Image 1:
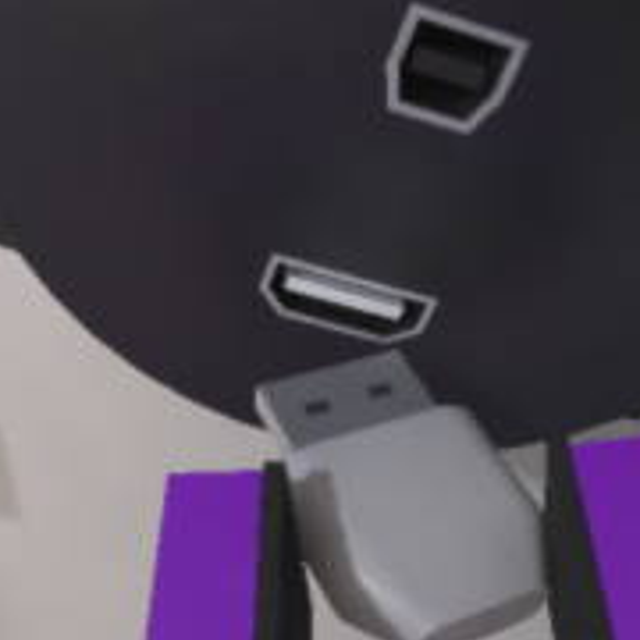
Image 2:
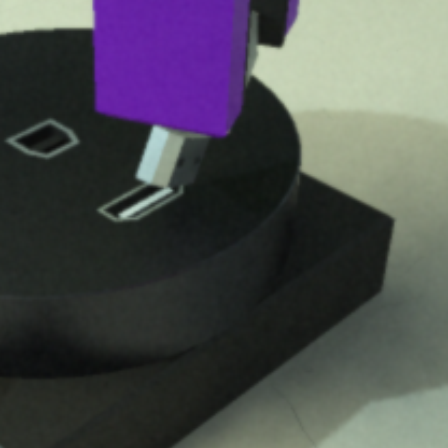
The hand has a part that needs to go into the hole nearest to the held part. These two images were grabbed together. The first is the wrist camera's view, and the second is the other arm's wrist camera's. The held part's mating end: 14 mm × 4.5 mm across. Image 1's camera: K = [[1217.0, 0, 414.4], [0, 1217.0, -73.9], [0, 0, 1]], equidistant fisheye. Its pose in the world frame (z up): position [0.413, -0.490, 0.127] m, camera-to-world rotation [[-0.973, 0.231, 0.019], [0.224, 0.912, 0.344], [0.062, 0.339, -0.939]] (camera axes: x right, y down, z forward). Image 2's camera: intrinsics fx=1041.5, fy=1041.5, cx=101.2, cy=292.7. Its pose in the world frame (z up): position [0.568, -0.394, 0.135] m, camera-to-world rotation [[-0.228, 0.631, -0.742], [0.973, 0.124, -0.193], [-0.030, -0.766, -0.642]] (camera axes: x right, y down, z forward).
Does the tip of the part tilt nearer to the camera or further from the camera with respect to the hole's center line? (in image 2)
Nearer

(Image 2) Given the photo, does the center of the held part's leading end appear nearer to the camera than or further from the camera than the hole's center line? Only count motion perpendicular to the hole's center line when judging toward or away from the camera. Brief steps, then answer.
Image 2: tip at (167, 181), hole at (146, 198)
Image 1: tip at (325, 382), hole at (344, 303)
Let g be the gap along the axis, d the offset away from image 2's camera, and s the offset to the right in image 2
s ≈ 3.5 mm
In image 2 it looks 2.7 mm out along the axis: 0.82 g + 0.57 d - 0.01 s = 2.7
In image 1 it looks -1.9 mm across the axis (right is positive): 0.91 d + 0.41 s = -1.9
Solving: g = 5.9 mm, d = -3.7 mm
Answer: Nearer

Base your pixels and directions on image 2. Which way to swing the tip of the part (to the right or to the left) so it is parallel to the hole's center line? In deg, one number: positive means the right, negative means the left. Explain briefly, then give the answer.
Tip at (167, 181)
10 mm back along its center line: (189, 121)
If it were straight, that would be at (168, 126)
The difference has a component of 21.2 px to the right
At about 6.55 px/mm, that's 21.2 / 6.55 = 3.2 mm
Its rear end leans asin(3.2 / 10) = 19° that way, so its tip points to the left
Answer: 19

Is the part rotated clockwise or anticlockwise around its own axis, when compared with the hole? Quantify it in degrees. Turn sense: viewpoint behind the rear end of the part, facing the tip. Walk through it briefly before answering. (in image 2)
Across its tip, its midline runs from (155, 175) to (179, 186)
Matched to the hole, that would run from (157, 175) to (178, 186)
So it's rolled about 14° anticlockwise
Answer: 14° anticlockwise

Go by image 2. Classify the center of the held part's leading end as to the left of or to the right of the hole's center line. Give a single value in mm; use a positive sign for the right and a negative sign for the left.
3.5

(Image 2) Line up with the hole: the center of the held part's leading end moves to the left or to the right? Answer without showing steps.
Left
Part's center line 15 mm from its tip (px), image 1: (402, 504)
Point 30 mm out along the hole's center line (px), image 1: (351, 545)
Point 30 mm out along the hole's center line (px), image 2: (145, 28)
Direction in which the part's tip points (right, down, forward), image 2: [-0.31, 0.89, 0.35]
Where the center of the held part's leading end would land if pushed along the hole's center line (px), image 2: (167, 211)
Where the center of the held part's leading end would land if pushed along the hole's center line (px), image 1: (325, 342)

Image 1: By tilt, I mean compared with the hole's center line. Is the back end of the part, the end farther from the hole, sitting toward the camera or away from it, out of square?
Away from it

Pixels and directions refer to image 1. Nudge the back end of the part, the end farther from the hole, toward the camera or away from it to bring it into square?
Toward the camera
